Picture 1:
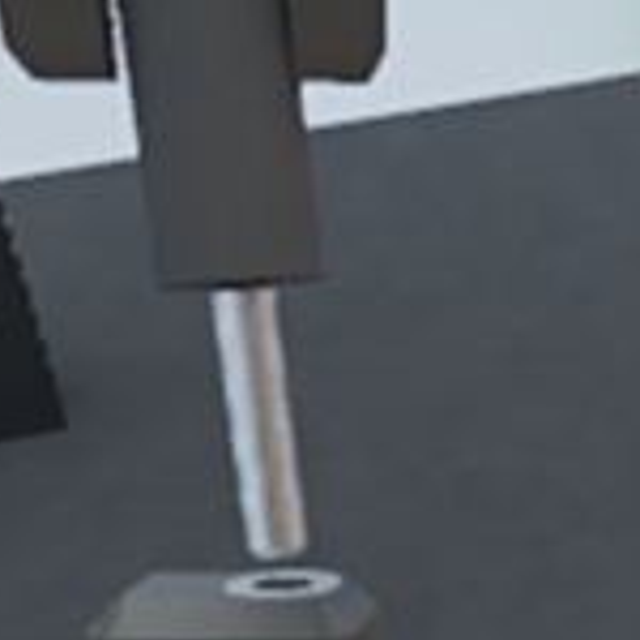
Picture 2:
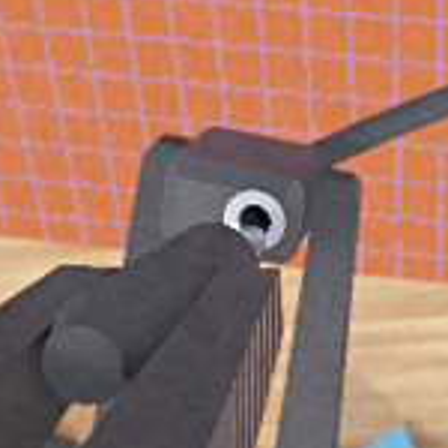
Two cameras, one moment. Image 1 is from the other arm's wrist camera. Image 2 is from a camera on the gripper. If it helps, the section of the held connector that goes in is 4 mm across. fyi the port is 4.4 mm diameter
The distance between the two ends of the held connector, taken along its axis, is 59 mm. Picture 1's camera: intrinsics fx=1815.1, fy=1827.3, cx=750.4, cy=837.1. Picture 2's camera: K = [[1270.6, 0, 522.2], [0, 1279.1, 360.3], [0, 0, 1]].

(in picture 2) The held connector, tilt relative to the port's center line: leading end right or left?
right

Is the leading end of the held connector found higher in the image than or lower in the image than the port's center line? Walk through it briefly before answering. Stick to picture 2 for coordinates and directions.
Leading end at (252, 239), port at (254, 220)
Gap along the axis ≈ 2.5 mm
Pushed straight in, it lands at (256, 234)
Its miss has a component of 13.8 px toward the bottom of the picture
Scale that way ≈ 7.33 px/mm
Offset = 13.8 / 7.33 = 1.9 mm
Answer: lower

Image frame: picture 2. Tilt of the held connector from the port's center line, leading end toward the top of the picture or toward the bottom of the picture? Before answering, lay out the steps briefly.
Leading end at (252, 239)
50 mm back along its center line: (118, 339)
If it were straight, that would be at (150, 396)
The difference has a component of 55.5 px toward the top of the picture
At about 9.93 px/mm, that's 55.5 / 9.93 = 5.6 mm
Its back end leans asin(5.6 / 50) = 6° that way, so its leading end points toward the bottom of the picture
Answer: down
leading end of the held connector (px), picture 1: (279, 555)
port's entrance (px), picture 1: (283, 584)
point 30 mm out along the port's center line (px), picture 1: (241, 126)
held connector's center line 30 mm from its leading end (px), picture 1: (216, 90)
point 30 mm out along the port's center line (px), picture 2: (202, 297)
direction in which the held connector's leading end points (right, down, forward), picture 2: [0.05, -0.28, 0.96]
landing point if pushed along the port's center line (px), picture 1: (282, 590)

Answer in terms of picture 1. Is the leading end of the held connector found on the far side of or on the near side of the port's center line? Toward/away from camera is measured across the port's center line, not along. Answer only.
near side
